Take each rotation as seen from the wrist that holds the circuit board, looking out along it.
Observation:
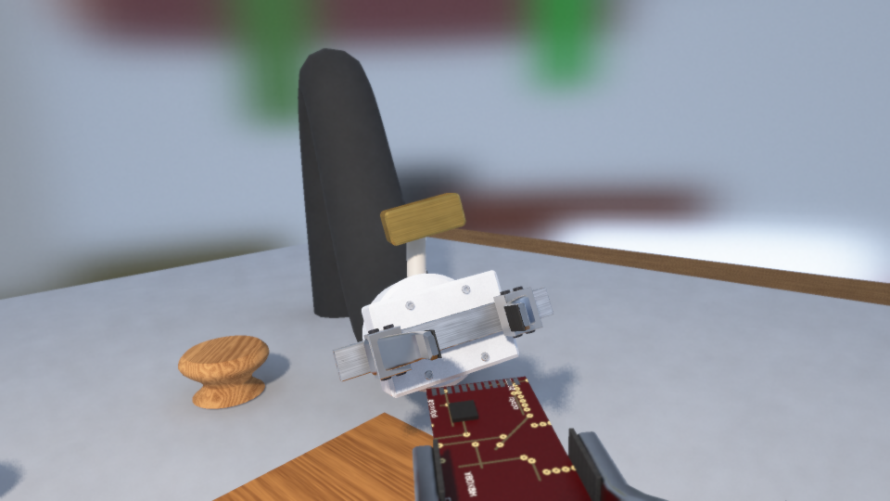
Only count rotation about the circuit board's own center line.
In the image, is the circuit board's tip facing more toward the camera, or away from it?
away

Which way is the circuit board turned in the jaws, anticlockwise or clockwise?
anticlockwise
